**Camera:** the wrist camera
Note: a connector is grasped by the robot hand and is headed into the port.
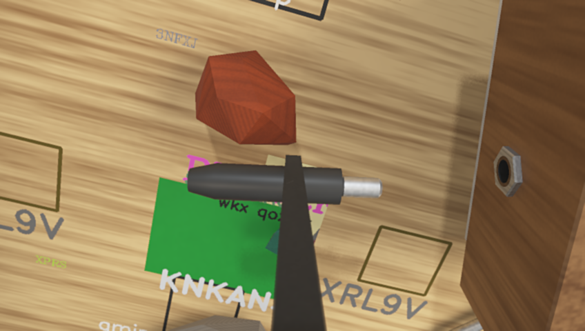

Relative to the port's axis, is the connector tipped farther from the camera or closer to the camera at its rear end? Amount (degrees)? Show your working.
Tip at (380, 188)
50 mm back along its center line: (193, 180)
If it were straight, that would be at (195, 193)
The difference has a component of 2.3 px closer to the camera
At about 0.94 px/mm, that's 2.3 / 0.94 = 2.4 mm
Its rear end leans asin(2.4 / 50) = 3° that way, so its tip points farther from the camera
So: closer, 3°
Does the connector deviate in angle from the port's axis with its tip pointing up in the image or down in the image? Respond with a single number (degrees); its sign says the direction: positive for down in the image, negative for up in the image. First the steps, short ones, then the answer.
Tip at (380, 188)
50 mm back along its center line: (193, 180)
If it were straight, that would be at (195, 193)
The difference has a component of 13.8 px up in the image
At about 3.72 px/mm, that's 13.8 / 3.72 = 3.7 mm
Its rear end leans asin(3.7 / 50) = 4° that way, so its tip points down in the image
So: +4
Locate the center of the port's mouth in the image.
(503, 171)
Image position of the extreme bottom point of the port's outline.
(504, 183)
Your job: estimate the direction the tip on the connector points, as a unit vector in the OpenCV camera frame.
[1.00, 0.04, 0.02]
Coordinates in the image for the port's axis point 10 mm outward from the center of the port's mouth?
(465, 172)
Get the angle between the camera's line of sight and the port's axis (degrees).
65°
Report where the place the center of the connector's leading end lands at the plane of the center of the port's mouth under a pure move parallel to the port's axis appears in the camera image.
(501, 184)
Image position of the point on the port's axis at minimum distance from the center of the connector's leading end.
(381, 175)
